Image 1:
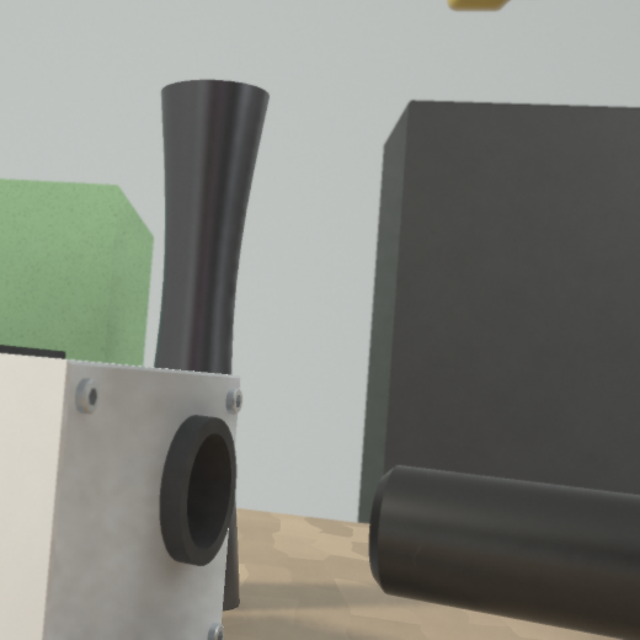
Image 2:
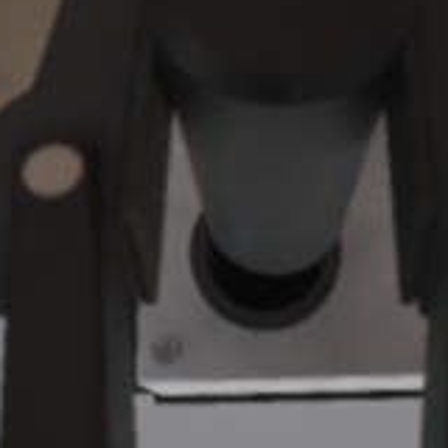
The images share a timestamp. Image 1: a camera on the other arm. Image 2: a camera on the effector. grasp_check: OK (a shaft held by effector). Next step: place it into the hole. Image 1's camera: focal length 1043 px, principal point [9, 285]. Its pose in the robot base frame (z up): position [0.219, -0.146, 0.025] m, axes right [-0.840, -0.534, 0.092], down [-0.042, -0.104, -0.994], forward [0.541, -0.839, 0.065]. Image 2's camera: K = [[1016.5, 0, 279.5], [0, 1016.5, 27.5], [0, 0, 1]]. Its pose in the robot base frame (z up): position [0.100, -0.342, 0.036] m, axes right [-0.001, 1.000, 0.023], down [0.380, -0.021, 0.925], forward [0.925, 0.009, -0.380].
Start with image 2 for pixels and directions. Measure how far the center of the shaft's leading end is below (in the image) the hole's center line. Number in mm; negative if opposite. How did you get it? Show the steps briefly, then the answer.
Tip at [275, 204], hole at [265, 250]
Gap along the axis ≈ 33.4 mm
Pushed straight in, it lands at [275, 242]
Its miss has a component of 7.4 px up in the image
Scale that way ≈ 5.28 px/mm
Offset = 7.4 / 5.28 = 1.4 mm
Answer: -1.4
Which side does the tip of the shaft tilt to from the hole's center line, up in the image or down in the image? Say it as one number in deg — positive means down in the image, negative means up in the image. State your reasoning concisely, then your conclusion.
Tip at [275, 204]
50 mm back along its center line: [277, 111]
If it were straight, that would be at [273, 108]
The difference has a component of 2.4 px down in the image
At about 8.31 px/mm, that's 2.4 / 8.31 = 0.3 mm
Its back end leans asin(0.3 / 50) = 0° that way
Answer: 0
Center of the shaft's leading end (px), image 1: [382, 527]
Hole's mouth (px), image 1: [210, 491]
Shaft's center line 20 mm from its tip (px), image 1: [505, 546]
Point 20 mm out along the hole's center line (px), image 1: [311, 507]
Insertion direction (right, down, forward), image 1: [-0.84, -0.04, 0.54]
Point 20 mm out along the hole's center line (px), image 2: [264, 229]
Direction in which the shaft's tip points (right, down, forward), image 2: [-0.01, 0.37, 0.93]
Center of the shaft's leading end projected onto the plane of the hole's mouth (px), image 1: [205, 498]
